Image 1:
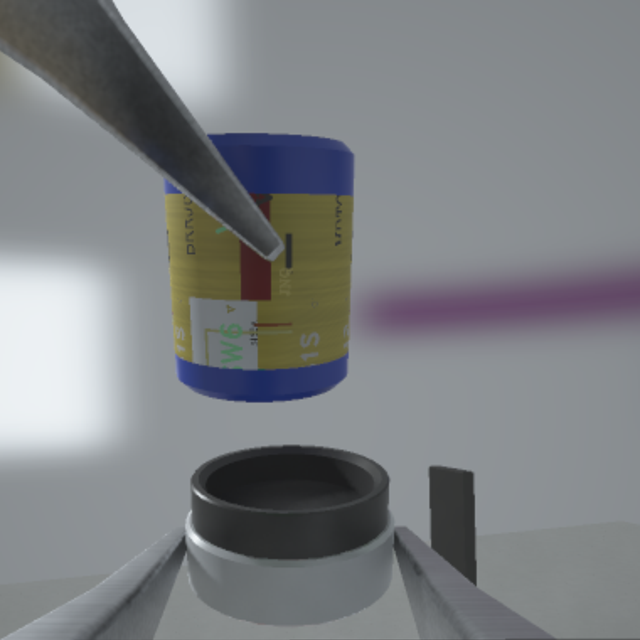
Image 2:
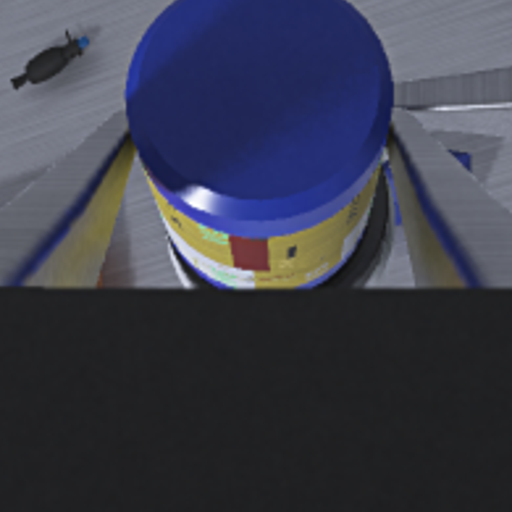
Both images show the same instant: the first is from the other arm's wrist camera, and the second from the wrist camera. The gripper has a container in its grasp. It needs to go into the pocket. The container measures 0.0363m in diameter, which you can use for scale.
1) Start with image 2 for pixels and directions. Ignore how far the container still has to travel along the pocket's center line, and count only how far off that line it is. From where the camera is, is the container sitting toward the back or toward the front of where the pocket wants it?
front
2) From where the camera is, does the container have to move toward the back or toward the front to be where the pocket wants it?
back
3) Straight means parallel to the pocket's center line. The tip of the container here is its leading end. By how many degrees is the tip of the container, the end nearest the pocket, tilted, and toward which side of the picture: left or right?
4° to the left
